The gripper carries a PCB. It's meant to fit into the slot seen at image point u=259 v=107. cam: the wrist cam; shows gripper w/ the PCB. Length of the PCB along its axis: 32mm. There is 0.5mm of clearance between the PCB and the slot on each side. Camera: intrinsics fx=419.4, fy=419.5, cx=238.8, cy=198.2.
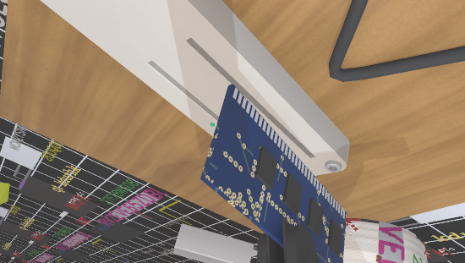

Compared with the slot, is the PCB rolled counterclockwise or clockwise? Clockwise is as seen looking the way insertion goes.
clockwise

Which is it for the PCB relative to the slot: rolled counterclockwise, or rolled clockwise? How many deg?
clockwise, 3°

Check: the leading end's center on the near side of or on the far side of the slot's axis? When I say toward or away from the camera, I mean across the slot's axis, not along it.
near side

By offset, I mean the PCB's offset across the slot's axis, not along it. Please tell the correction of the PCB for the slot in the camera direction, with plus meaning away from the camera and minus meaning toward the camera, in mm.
+6.3 mm

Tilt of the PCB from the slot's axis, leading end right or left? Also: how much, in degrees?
left, 2°

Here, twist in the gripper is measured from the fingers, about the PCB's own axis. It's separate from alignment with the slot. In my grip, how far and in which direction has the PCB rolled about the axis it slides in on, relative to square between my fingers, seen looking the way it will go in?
8° counterclockwise

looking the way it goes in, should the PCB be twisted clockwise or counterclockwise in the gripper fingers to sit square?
clockwise

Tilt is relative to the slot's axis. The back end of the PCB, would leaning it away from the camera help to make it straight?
Yes

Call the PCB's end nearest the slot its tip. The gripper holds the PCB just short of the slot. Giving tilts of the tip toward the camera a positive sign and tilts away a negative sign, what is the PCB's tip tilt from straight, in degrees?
-7°
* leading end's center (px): [296, 158]
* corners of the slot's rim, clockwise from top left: [186, 42], [192, 39], [314, 157], [309, 158]
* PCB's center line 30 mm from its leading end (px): [283, 240]
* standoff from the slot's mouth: 2.07 cm
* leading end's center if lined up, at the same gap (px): [246, 156]
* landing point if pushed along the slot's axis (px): [307, 107]
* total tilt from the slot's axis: 7°
